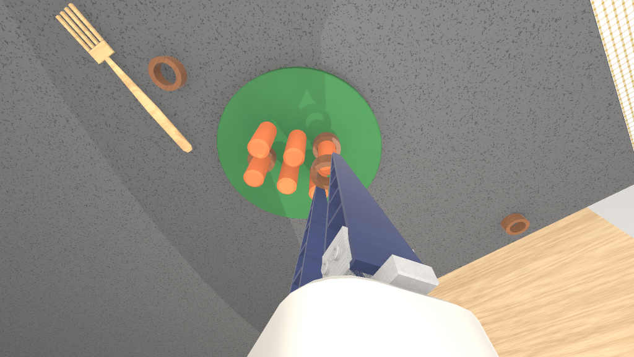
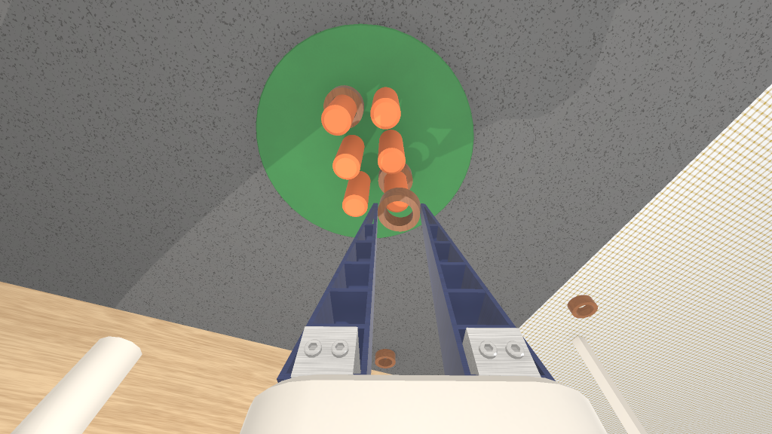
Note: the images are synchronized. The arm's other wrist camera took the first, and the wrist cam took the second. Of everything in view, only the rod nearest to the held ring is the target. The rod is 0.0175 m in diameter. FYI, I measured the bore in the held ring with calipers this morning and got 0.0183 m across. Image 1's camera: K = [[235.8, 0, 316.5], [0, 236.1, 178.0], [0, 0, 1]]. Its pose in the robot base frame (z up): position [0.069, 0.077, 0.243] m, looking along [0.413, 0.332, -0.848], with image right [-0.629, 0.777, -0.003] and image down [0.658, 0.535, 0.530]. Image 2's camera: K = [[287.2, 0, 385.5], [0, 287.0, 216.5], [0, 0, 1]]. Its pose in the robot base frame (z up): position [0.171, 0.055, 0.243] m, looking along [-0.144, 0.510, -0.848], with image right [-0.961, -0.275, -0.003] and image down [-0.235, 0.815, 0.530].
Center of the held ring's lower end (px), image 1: (328, 168)
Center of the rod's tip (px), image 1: (328, 167)
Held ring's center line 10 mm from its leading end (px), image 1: (328, 175)
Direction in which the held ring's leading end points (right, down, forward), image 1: [0.04, -0.62, 0.78]
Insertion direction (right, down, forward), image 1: [0.00, -0.53, 0.85]
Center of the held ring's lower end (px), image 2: (399, 205)
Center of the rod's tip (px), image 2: (396, 202)
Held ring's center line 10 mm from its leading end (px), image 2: (398, 213)
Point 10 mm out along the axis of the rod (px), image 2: (397, 210)
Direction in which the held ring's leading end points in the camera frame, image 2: [0.12, -0.53, 0.84]
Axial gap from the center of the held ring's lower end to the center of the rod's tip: 5 mm
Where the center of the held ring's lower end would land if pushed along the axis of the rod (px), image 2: (399, 201)
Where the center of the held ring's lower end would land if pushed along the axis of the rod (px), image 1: (328, 165)
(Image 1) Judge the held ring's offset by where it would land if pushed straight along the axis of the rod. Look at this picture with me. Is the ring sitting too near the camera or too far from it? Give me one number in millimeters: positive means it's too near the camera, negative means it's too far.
+2 mm
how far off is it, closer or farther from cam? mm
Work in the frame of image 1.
closer, 2 mm
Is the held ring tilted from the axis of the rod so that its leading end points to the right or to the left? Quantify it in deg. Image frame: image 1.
Right, 2.9 deg
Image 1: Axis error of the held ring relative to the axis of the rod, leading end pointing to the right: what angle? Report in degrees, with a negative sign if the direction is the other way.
+2.9
